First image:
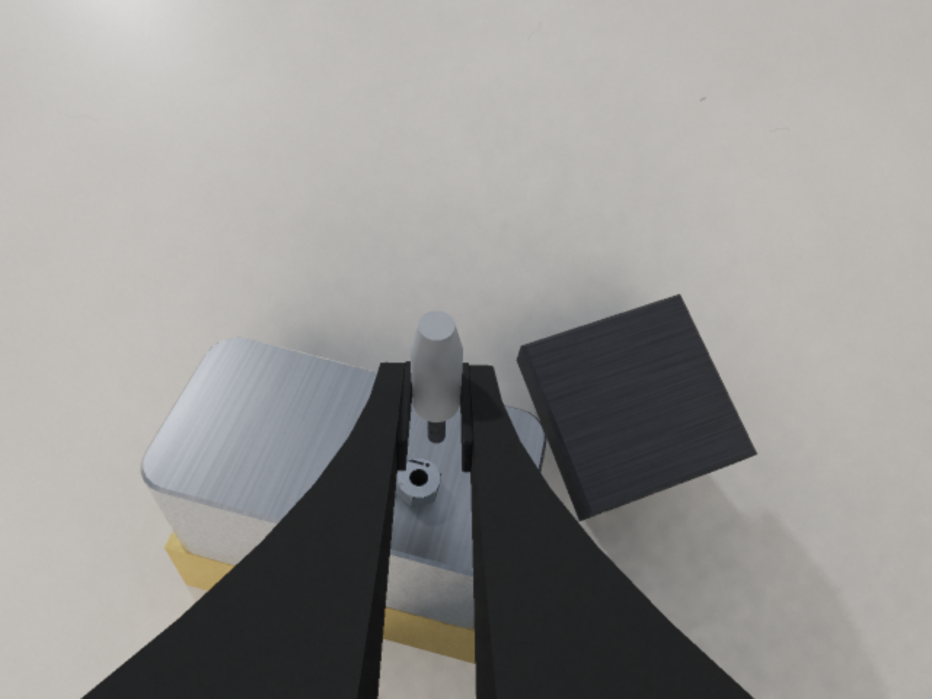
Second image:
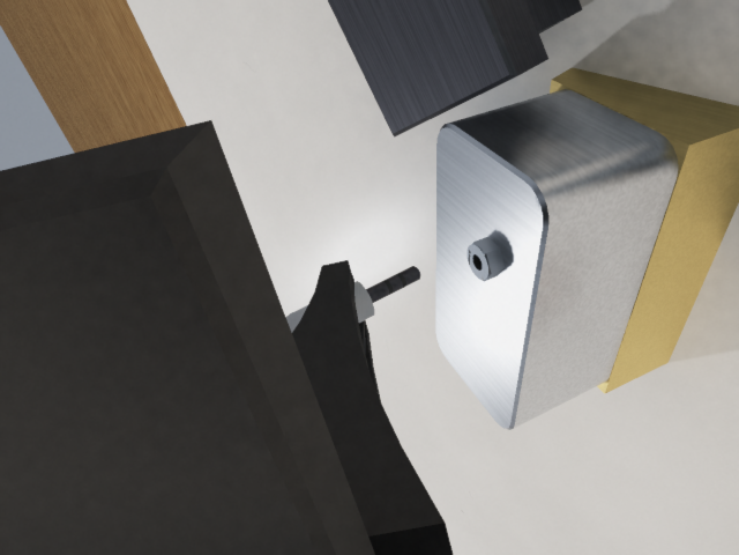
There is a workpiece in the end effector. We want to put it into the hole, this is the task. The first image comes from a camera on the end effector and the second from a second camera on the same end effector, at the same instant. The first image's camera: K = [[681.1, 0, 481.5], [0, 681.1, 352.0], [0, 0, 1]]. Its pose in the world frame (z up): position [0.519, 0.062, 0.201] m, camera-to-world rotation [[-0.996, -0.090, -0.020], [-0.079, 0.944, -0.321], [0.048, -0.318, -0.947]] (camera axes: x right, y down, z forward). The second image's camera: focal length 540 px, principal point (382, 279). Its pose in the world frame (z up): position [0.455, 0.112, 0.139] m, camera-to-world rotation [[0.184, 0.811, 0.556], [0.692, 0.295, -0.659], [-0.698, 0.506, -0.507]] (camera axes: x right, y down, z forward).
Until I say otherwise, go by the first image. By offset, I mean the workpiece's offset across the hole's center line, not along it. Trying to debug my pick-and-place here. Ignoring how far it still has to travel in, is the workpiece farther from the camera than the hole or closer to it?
Farther
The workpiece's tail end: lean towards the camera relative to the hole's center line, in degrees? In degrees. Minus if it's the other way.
4
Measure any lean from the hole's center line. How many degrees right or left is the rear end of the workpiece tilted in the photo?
4° left.
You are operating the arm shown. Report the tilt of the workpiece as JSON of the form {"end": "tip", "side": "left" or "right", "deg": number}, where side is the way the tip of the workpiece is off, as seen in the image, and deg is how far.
{"end": "tip", "side": "right", "deg": 4}
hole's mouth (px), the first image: (418, 477)
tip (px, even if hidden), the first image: (436, 436)
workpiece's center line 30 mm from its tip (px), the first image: (436, 351)
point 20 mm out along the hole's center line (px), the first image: (424, 428)
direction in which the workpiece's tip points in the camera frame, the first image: [-0.06, 0.55, 0.83]
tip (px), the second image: (417, 271)
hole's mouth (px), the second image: (477, 262)
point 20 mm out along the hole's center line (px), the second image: (402, 291)
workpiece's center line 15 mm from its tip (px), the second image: (360, 300)
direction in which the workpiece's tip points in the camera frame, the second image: [0.85, -0.42, 0.31]
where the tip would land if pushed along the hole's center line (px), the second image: (473, 250)
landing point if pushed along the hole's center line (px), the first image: (431, 472)
